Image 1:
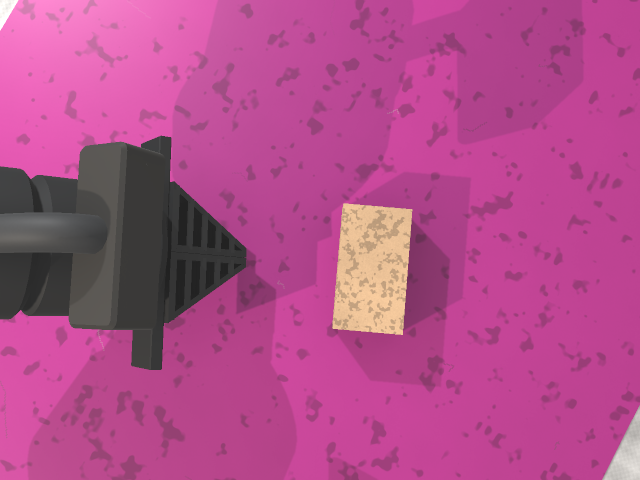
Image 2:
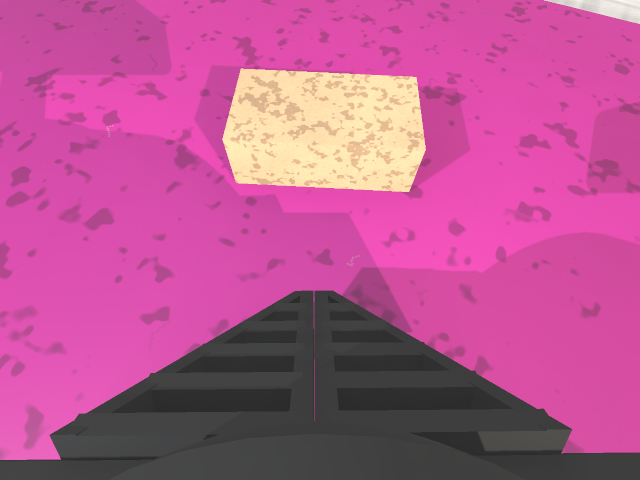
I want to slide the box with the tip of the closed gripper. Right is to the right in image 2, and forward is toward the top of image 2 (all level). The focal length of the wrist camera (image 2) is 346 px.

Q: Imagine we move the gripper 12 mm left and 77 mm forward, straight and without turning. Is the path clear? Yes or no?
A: No
